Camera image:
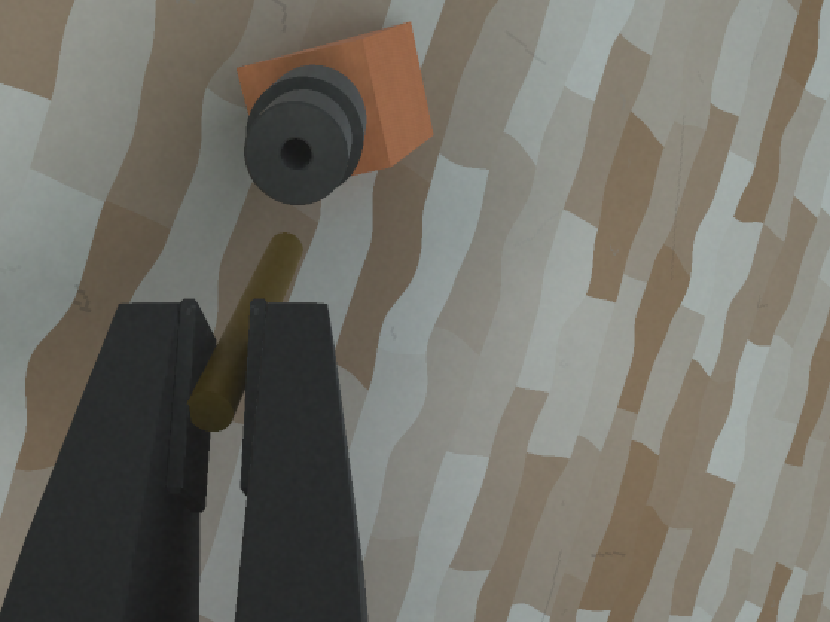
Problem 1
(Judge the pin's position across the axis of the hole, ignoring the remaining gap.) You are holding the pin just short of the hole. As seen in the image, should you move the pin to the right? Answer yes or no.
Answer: No
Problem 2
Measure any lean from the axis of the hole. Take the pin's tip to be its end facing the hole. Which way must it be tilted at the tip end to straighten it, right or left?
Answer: left
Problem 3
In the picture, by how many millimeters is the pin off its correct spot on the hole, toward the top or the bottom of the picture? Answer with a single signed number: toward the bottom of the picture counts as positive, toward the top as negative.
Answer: +7.7 mm
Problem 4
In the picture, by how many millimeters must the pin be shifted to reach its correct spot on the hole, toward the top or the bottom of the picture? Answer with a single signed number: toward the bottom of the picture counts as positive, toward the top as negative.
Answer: -7.7 mm
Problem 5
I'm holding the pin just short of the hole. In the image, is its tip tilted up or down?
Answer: Up
